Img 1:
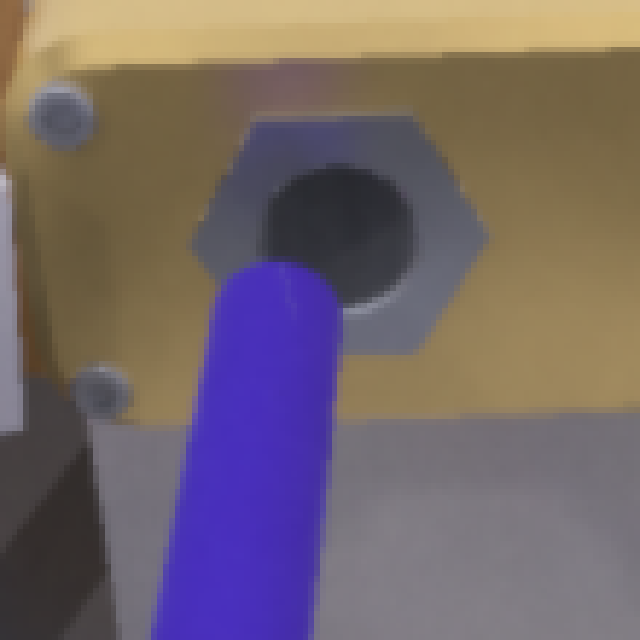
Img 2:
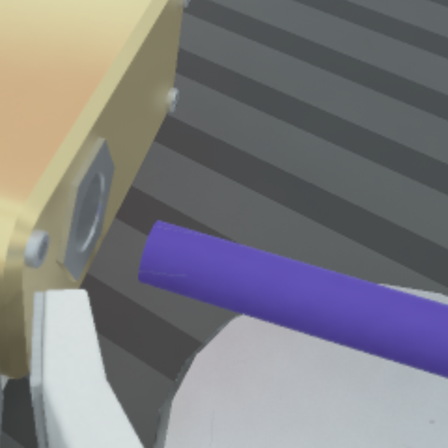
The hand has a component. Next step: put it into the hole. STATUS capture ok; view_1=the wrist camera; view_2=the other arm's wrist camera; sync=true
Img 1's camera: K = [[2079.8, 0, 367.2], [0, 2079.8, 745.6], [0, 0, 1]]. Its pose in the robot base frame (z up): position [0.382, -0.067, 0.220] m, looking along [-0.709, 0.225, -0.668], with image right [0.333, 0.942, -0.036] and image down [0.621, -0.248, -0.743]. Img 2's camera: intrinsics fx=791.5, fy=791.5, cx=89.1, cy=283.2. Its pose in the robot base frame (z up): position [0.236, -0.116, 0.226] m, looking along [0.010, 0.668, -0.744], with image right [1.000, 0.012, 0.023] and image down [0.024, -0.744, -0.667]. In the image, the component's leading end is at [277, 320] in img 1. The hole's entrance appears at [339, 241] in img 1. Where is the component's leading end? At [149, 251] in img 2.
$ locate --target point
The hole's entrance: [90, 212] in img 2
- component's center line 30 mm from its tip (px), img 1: [244, 553]
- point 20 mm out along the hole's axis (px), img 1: [336, 374]
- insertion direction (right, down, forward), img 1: [0.00, -0.67, 0.74]
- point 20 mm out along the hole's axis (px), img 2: [209, 244]
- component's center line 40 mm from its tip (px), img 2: [411, 330]
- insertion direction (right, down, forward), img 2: [-0.94, -0.27, 0.21]
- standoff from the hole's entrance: 12 mm
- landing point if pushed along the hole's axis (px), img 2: [80, 232]
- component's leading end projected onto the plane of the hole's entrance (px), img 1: [282, 247]
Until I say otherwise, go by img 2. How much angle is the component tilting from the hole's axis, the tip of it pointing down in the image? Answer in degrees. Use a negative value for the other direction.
-1.4
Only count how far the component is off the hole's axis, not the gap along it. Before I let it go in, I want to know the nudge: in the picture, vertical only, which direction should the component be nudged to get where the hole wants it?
Up
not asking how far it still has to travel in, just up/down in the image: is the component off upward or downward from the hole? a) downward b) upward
a
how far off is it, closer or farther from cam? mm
closer, 3 mm
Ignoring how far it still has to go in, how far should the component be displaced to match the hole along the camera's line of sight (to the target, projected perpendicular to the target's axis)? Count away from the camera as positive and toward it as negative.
+3 mm
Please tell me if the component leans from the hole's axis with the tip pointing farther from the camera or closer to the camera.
farther
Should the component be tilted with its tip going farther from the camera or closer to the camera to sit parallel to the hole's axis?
closer
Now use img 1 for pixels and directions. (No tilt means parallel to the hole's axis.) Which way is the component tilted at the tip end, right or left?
Right
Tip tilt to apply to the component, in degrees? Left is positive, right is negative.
+2.5°
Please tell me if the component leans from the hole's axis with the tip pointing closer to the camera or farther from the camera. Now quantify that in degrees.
farther, 0.2 degrees
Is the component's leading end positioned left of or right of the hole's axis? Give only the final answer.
left
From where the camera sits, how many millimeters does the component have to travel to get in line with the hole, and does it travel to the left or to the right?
5 mm, to the right
